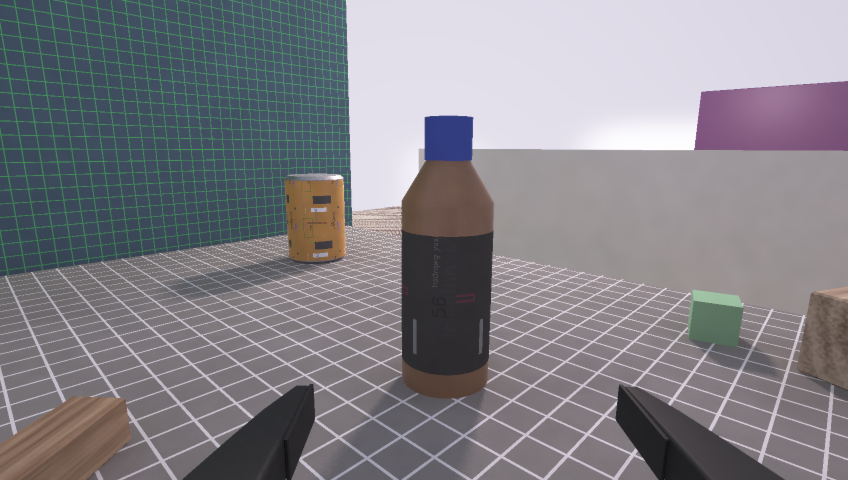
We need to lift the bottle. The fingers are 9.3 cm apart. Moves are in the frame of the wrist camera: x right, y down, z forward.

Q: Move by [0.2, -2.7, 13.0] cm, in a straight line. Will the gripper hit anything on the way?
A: No

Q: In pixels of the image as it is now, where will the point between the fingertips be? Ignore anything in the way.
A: [448, 278]

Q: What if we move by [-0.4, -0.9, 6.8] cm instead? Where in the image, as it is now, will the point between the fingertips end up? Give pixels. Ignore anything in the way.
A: [442, 328]

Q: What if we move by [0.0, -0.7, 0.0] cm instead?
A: [466, 377]

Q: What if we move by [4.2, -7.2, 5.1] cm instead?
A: [554, 186]

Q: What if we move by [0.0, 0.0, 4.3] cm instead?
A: [455, 362]
